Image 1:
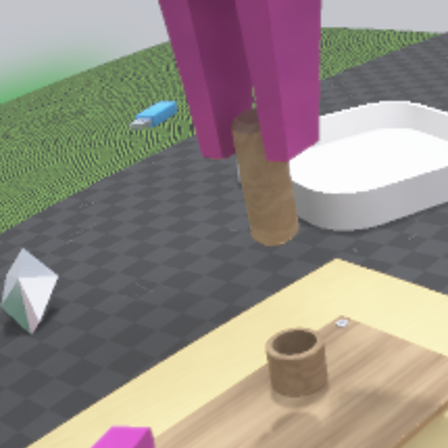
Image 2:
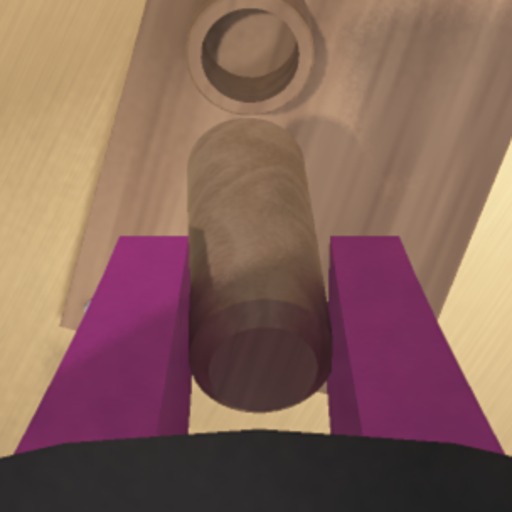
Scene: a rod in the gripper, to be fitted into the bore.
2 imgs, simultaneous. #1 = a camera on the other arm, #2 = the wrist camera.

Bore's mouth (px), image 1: (294, 342)
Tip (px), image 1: (276, 235)
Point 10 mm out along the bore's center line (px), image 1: (290, 315)
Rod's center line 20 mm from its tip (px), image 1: (265, 175)
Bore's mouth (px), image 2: (250, 56)
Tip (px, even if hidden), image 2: (245, 161)
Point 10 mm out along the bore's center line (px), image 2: (249, 78)
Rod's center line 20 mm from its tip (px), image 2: (253, 257)
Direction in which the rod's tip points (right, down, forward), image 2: [-0.05, -0.54, 0.84]
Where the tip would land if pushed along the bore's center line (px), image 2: (247, 62)
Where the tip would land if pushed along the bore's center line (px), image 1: (291, 343)

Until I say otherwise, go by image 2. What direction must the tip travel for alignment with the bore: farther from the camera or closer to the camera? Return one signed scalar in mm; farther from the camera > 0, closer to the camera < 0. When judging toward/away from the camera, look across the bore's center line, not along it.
-1.0

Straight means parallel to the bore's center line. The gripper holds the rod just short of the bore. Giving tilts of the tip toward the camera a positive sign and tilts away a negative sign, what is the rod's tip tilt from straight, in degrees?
+7.8°

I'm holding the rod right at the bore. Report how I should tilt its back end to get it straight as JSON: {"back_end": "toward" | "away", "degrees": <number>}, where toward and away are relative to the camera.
{"back_end": "toward", "degrees": 7.8}
